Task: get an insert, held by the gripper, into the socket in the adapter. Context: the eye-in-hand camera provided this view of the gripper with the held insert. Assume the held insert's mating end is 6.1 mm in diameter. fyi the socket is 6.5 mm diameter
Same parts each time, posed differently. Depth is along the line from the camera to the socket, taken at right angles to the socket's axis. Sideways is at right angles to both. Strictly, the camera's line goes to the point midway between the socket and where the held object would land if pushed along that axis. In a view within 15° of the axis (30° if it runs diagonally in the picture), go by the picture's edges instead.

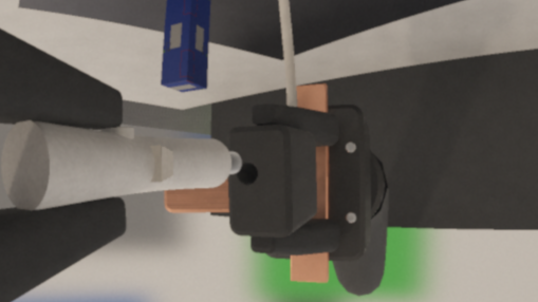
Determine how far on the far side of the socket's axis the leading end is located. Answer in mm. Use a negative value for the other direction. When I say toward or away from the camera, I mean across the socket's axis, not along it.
1

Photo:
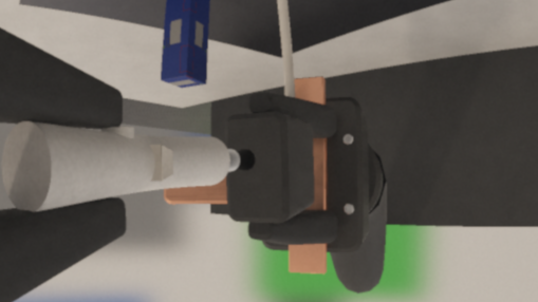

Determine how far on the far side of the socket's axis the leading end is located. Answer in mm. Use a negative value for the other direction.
0

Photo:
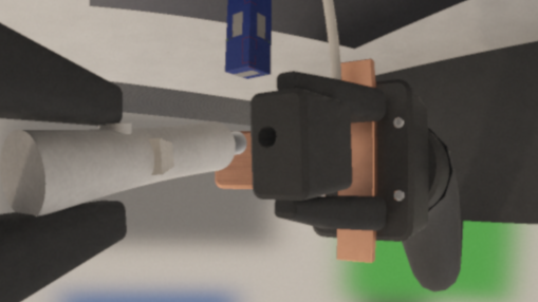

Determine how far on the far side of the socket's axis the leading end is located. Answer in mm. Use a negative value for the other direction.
0

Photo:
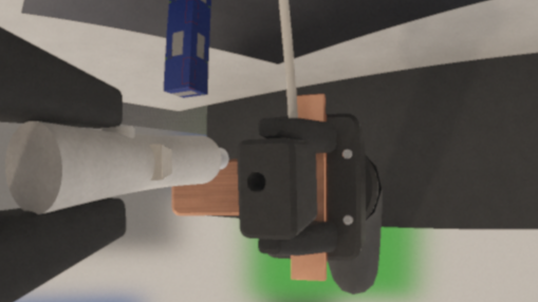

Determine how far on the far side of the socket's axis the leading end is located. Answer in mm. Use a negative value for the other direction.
3

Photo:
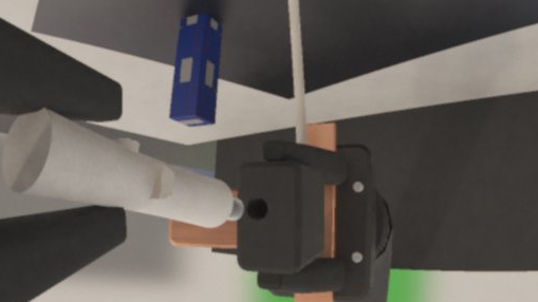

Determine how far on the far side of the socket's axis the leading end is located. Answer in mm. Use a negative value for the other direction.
3

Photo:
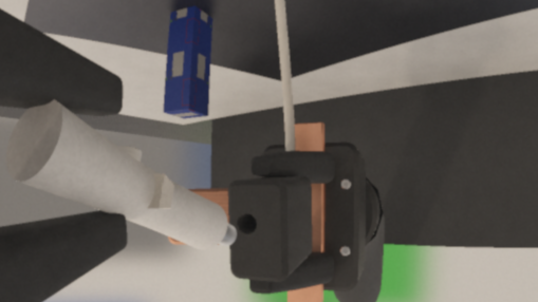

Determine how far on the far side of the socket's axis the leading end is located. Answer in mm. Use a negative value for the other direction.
-2

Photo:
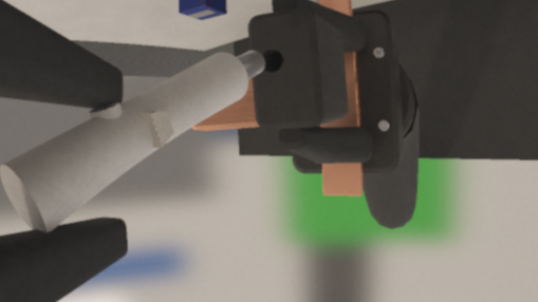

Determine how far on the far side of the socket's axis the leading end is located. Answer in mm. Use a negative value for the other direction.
0

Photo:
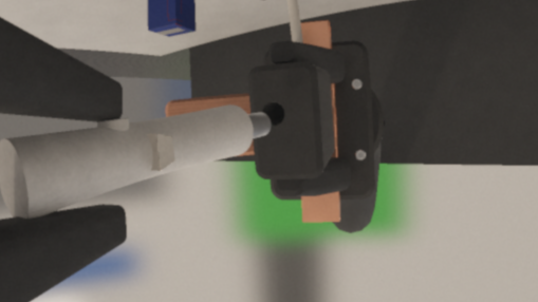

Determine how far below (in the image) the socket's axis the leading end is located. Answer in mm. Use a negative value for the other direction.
2
